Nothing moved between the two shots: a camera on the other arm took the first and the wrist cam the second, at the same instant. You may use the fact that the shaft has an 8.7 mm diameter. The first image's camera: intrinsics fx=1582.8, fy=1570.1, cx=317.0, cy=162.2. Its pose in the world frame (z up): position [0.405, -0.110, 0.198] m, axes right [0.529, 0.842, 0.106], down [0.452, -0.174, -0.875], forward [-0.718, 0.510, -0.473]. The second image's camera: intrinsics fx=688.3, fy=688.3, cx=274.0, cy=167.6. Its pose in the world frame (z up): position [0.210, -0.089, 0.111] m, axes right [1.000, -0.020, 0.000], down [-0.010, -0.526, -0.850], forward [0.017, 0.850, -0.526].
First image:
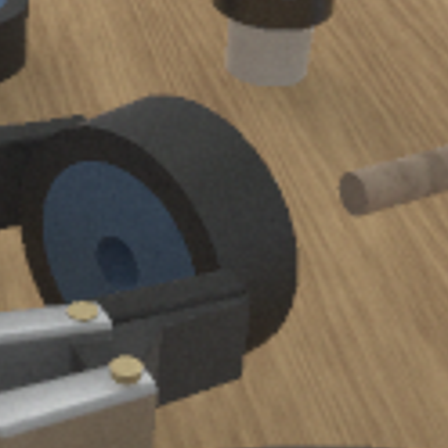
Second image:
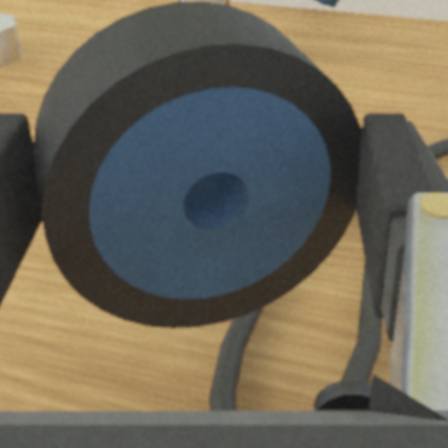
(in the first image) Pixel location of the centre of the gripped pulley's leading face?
[194, 224]
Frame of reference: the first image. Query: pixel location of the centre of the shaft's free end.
[353, 194]
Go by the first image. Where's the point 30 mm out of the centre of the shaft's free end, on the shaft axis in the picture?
[219, 232]
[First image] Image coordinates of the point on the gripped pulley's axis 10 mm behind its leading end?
[155, 244]
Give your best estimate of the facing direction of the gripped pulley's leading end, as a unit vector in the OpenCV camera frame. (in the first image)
[0.62, -0.32, 0.71]
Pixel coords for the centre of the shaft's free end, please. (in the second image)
[207, 64]
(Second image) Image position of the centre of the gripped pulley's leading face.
[185, 141]
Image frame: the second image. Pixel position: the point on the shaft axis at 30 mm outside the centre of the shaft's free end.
[210, 132]
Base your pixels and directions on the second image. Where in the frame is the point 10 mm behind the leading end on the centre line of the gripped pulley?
[200, 170]
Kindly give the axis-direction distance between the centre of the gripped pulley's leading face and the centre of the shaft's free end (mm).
32.4
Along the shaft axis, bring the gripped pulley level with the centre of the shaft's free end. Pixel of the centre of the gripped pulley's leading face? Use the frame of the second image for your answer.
[186, 65]
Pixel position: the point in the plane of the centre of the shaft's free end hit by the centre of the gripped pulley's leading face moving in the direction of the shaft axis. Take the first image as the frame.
[339, 184]
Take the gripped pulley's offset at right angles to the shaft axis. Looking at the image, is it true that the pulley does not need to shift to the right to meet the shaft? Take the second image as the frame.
No
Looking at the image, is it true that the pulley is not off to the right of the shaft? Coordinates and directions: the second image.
Yes
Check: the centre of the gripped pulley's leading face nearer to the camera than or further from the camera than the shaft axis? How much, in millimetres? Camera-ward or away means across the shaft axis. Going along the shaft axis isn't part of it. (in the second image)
0.2 mm further
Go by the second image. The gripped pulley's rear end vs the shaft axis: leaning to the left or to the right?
right
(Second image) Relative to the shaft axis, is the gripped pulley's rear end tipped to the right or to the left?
right
